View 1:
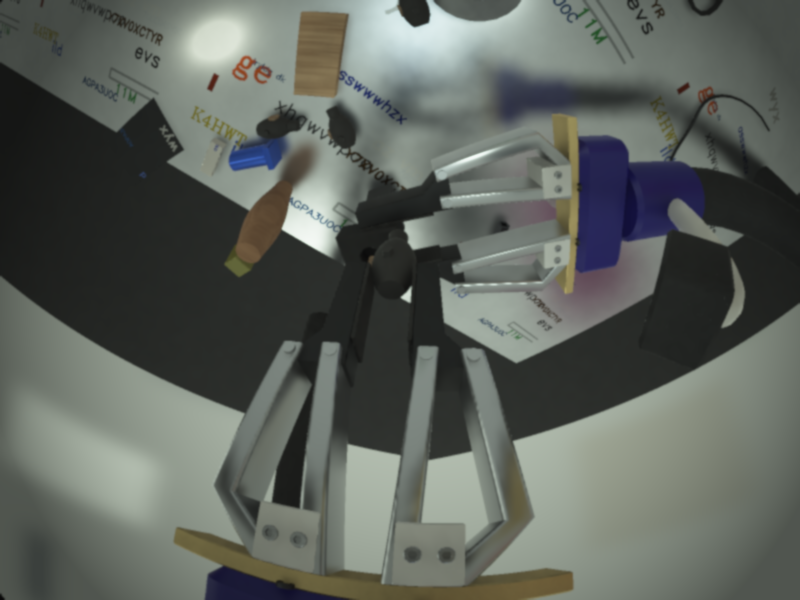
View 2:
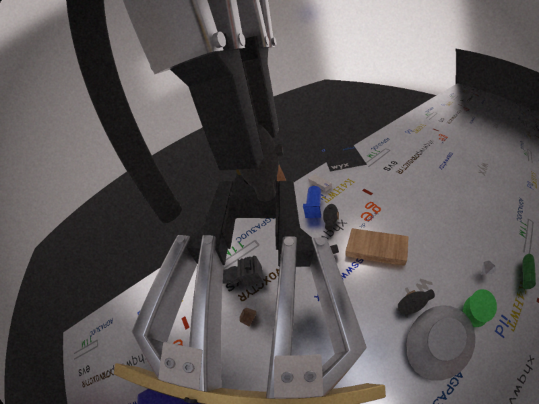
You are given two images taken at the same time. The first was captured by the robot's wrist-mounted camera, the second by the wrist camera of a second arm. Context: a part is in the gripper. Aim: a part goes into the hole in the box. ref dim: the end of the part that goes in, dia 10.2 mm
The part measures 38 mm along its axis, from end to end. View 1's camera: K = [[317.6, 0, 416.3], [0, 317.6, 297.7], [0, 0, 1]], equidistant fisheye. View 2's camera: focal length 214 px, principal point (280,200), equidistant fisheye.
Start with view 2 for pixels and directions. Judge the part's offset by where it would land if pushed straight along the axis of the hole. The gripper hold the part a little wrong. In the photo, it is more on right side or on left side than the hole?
Right side

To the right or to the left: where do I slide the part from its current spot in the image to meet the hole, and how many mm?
To the left, 7 mm

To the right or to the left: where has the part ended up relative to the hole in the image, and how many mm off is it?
To the right, 7 mm

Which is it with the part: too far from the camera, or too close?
Too close to the camera, 19 mm.

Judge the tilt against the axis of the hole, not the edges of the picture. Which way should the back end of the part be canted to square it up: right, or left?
It should be canted right.

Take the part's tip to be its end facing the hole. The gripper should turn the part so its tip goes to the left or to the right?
So the tip goes to the left.
